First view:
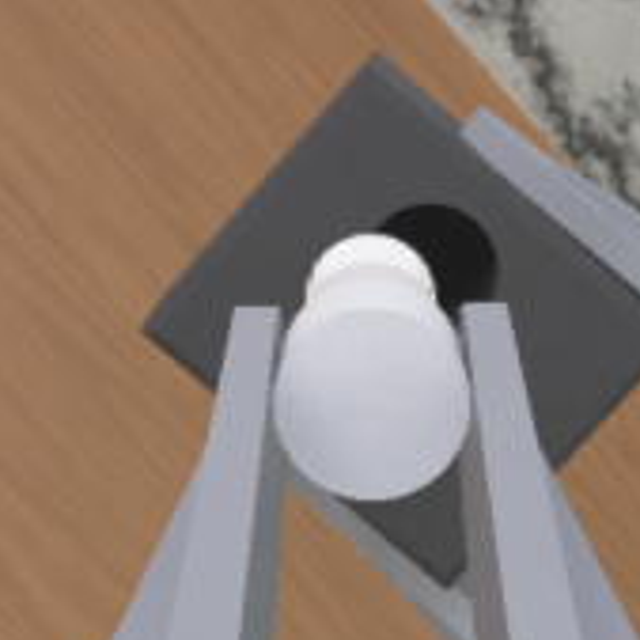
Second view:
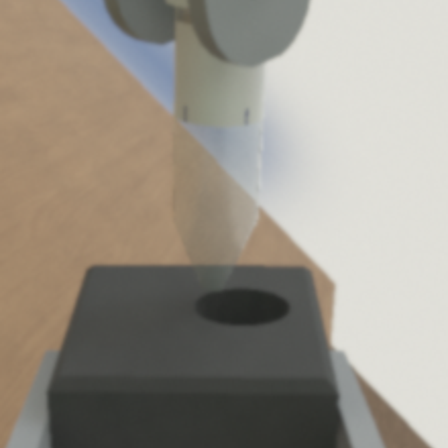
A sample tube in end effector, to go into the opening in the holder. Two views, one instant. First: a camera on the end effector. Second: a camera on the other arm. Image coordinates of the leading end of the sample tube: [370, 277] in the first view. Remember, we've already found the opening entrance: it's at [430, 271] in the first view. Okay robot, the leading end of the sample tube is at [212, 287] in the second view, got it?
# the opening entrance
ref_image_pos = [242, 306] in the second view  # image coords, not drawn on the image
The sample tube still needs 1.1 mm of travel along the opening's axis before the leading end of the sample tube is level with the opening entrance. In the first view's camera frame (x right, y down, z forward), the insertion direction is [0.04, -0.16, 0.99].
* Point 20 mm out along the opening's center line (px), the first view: [429, 314]
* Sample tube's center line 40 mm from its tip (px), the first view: [371, 373]
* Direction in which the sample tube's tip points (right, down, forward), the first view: [0.00, -0.16, 0.99]
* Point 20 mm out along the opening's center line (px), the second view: [244, 162]
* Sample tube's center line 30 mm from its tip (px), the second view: [219, 70]
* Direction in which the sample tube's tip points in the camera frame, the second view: [-0.02, 0.91, 0.42]
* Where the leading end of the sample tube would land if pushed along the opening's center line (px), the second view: [212, 295]
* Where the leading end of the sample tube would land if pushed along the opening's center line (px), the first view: [370, 275]
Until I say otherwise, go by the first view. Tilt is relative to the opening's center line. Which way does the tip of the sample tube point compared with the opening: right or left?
Left
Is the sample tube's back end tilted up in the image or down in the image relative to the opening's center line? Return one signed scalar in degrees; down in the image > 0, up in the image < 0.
0
